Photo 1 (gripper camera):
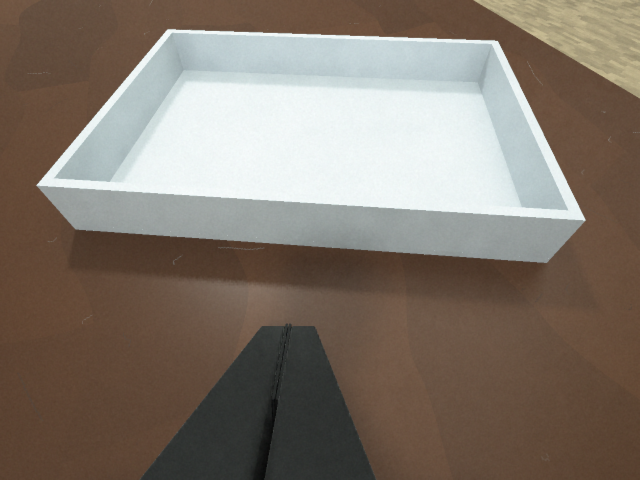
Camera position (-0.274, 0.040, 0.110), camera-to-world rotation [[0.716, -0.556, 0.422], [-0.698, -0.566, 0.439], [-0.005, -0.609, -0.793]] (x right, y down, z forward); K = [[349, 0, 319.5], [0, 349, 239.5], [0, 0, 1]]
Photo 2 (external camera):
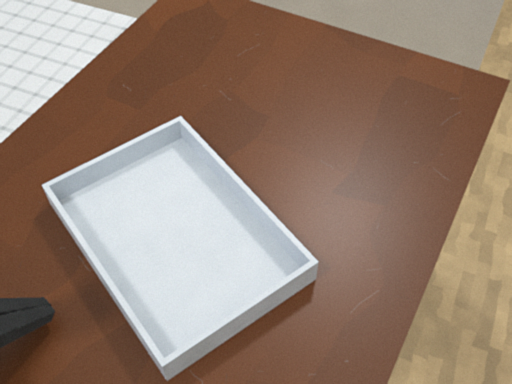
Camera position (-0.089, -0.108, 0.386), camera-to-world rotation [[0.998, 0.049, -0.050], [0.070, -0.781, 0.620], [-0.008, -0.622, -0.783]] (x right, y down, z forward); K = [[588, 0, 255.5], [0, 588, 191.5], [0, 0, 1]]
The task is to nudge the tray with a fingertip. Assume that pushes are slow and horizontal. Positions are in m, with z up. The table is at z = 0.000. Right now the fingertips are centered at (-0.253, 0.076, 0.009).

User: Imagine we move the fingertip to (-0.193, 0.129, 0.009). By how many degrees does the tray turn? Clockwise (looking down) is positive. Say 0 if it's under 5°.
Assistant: 0

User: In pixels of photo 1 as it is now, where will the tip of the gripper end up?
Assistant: (310, 163)

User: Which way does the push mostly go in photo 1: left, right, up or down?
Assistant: up
